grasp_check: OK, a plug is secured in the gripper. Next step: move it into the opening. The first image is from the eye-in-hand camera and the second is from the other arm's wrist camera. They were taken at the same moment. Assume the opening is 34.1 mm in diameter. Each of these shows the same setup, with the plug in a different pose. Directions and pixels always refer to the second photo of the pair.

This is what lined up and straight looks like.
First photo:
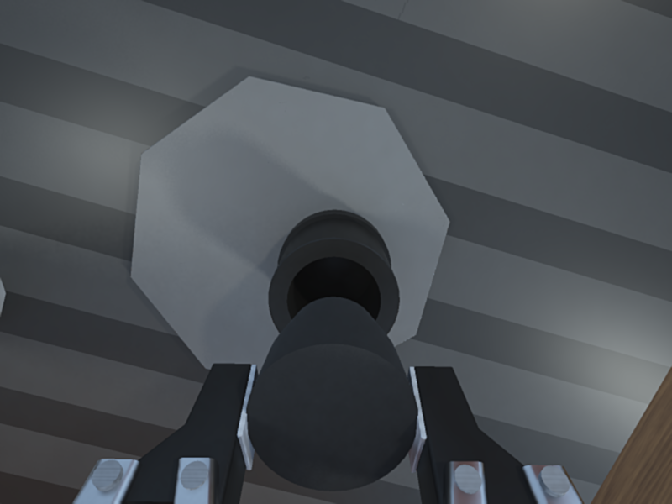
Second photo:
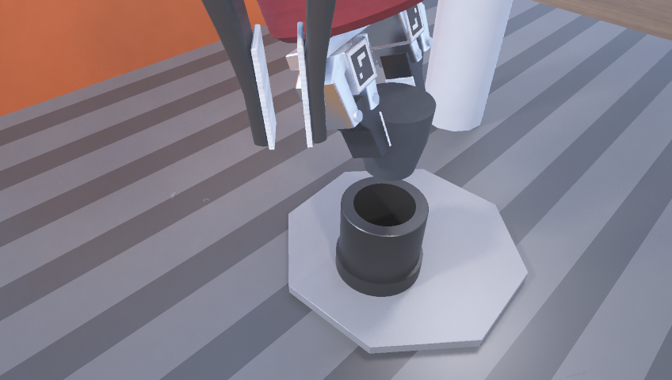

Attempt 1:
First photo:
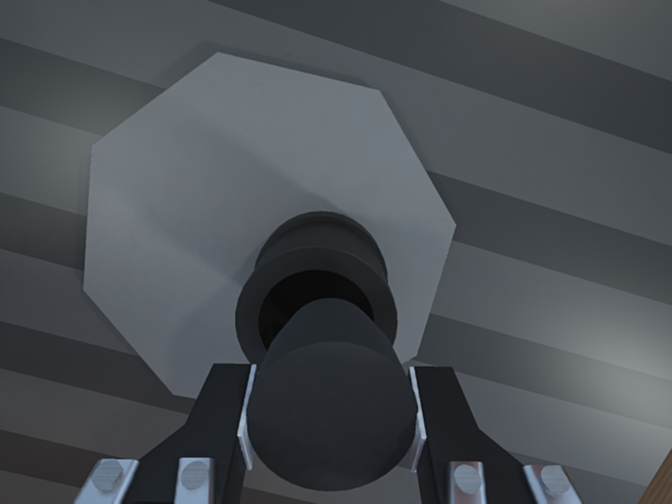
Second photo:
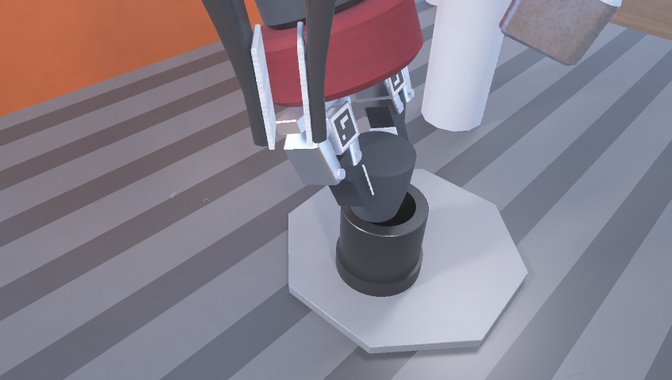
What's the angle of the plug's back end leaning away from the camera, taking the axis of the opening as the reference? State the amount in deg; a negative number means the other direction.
-2
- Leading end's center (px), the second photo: x=374, y=204

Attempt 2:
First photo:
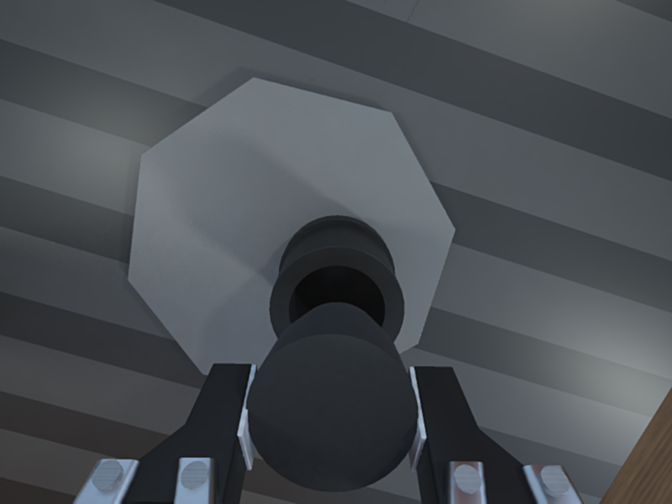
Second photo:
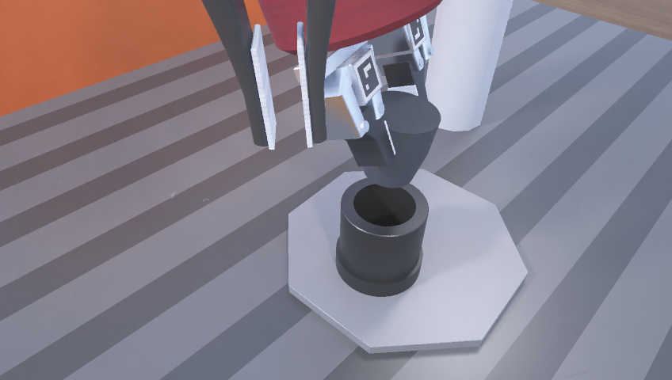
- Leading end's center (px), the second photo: x=388, y=170

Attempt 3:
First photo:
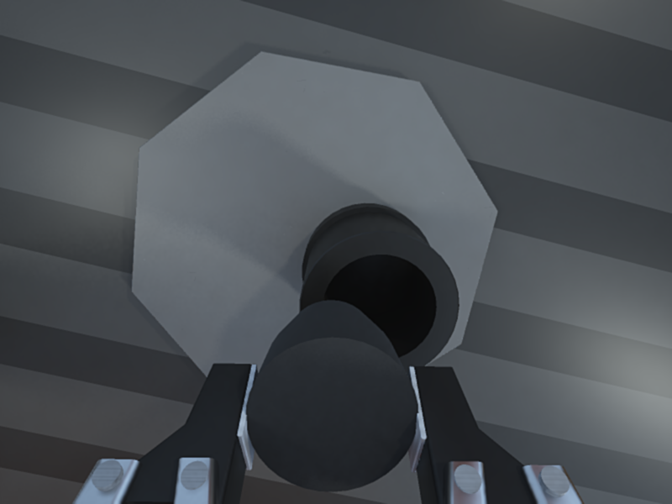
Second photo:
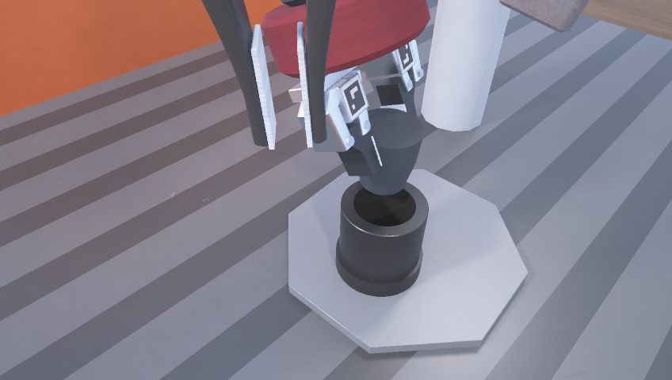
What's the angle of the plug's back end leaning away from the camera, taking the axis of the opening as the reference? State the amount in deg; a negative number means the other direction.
-2
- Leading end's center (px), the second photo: x=382, y=179

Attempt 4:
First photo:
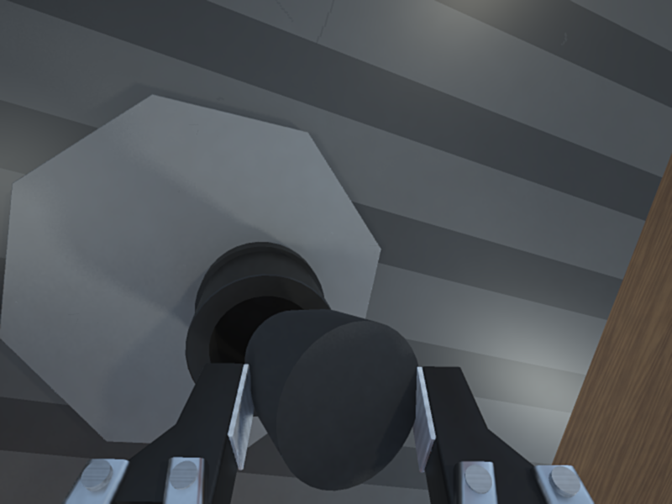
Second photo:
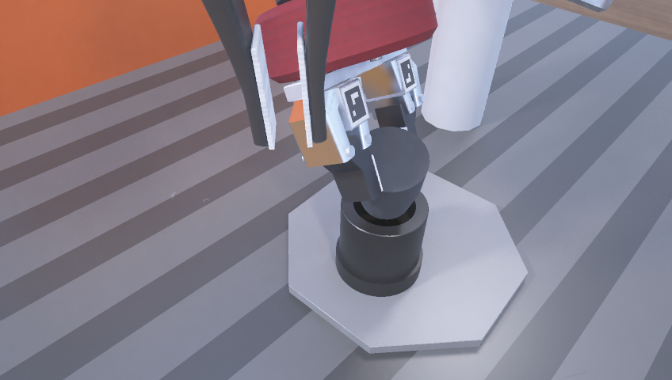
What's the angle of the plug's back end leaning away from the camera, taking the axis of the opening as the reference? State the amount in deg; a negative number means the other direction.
-19
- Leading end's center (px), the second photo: x=385, y=197

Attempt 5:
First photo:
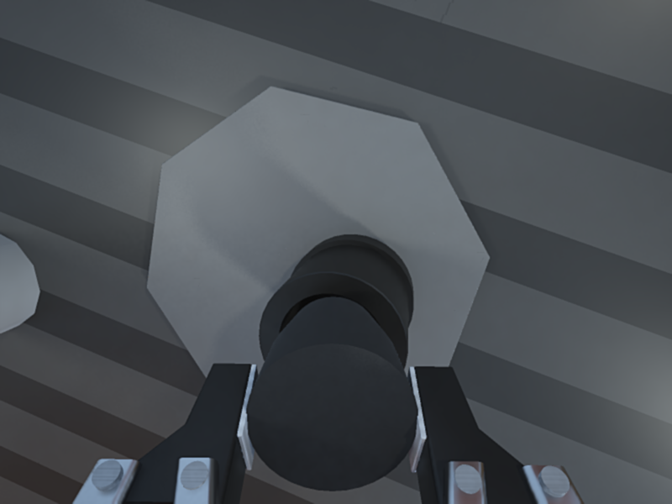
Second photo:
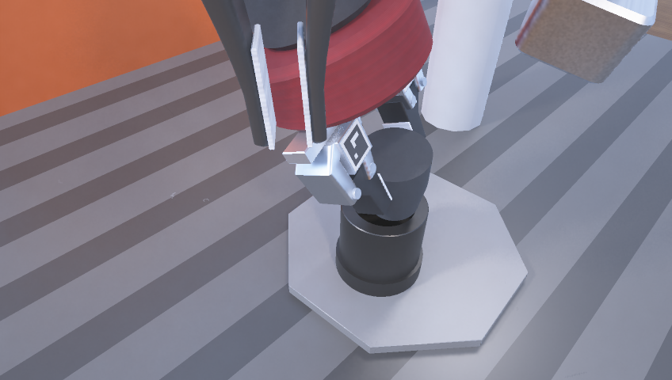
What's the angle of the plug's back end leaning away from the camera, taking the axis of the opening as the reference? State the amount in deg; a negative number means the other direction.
-10
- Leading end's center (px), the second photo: x=393, y=200
